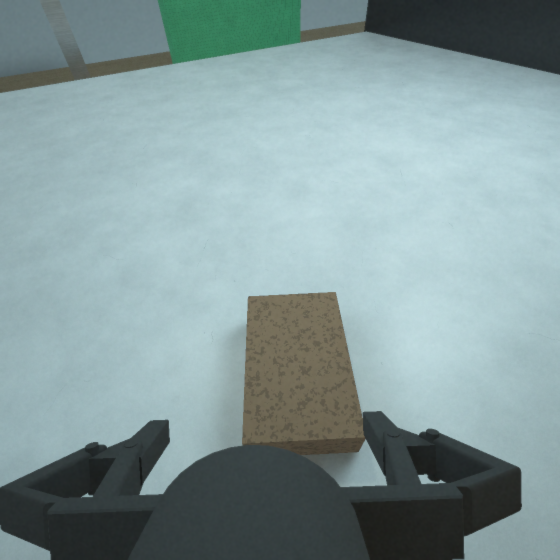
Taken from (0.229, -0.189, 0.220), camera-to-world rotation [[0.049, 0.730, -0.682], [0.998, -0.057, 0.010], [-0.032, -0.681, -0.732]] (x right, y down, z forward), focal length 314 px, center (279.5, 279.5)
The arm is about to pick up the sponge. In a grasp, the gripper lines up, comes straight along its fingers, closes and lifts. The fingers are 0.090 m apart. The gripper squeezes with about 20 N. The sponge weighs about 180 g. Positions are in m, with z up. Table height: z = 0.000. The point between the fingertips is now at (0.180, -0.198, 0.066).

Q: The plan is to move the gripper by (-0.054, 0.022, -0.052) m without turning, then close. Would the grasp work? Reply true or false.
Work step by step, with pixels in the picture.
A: Open fingertips: (236, 372) and (364, 367)
Their height above the table: 0.015 m
Way in: clear.
The fingers overlap it by 0.027 m from their tips.
Width at the pads: 0.070 m
Once gripped, the pads press on it head-on.
Weight: about 180 g
Center of mass: (296, 365)
The pads can hold that.
Answer: true
